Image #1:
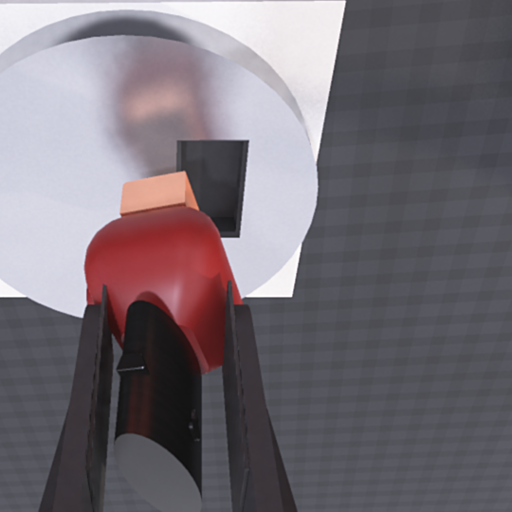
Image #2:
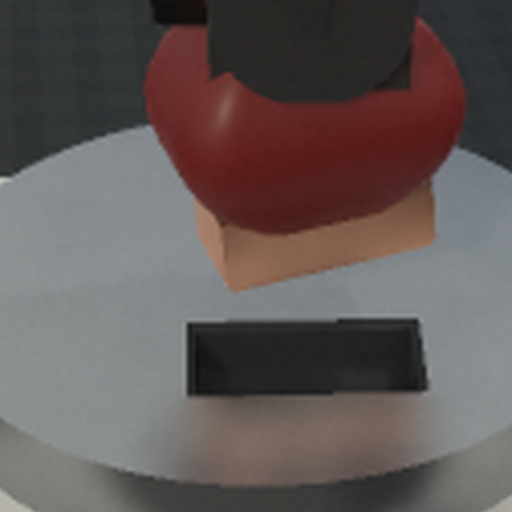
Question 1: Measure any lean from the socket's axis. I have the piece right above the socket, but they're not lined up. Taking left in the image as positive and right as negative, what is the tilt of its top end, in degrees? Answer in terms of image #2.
5°
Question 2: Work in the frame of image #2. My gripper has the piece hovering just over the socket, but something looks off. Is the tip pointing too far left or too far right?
Too far right.
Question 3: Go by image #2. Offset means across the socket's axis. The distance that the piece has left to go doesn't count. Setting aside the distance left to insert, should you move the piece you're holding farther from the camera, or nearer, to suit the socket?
Nearer
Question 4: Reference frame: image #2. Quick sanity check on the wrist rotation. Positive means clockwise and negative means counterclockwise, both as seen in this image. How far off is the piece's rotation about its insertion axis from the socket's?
-16°
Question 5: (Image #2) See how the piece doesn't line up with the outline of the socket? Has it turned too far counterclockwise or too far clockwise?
counterclockwise
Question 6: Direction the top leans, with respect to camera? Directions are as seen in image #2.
Away from the camera.
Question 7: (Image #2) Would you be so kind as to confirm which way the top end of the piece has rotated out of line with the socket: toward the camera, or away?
Away
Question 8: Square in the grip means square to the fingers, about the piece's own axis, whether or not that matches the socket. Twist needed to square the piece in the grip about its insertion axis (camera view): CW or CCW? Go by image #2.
CW
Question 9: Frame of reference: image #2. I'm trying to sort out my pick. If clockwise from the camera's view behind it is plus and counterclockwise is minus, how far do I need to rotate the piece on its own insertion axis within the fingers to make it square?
16°
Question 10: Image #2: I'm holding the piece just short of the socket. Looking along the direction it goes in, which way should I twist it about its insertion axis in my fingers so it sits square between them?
Clockwise
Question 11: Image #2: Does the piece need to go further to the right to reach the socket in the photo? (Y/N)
N
